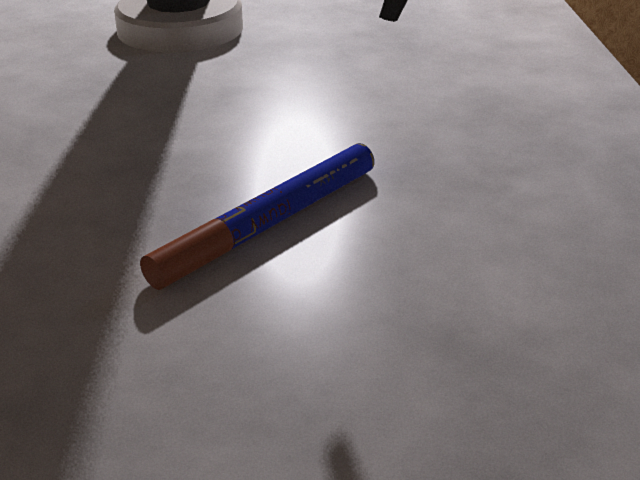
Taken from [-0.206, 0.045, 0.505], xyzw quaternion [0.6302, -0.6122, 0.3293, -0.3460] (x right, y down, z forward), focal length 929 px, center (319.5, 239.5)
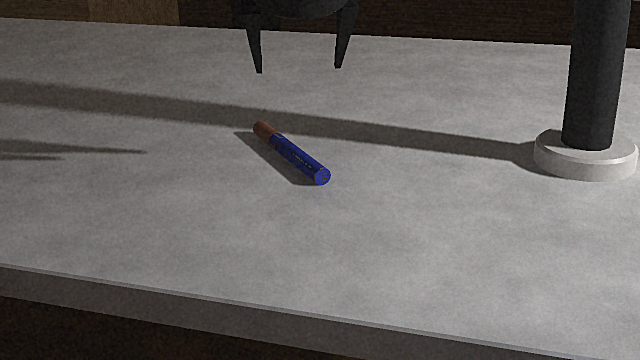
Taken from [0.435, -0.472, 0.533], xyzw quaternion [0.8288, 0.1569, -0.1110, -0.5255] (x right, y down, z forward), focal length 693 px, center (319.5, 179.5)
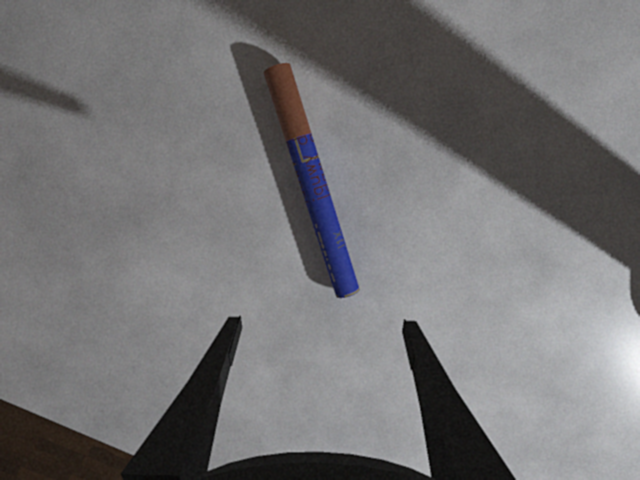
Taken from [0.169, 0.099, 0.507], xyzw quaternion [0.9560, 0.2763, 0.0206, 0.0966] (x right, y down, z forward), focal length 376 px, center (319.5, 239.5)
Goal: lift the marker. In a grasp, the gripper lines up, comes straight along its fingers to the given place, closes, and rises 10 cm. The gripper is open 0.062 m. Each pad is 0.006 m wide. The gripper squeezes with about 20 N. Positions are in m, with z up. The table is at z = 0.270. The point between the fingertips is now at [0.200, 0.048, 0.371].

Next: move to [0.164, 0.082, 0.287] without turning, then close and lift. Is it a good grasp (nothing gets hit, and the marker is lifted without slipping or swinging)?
No

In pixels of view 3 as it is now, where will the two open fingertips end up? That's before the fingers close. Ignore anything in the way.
[248, 183] and [354, 185]

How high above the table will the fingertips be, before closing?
0.017 m

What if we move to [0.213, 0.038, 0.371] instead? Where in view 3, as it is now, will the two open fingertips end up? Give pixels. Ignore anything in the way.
[257, 359] and [415, 362]

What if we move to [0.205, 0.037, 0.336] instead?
[254, 314] and [383, 317]
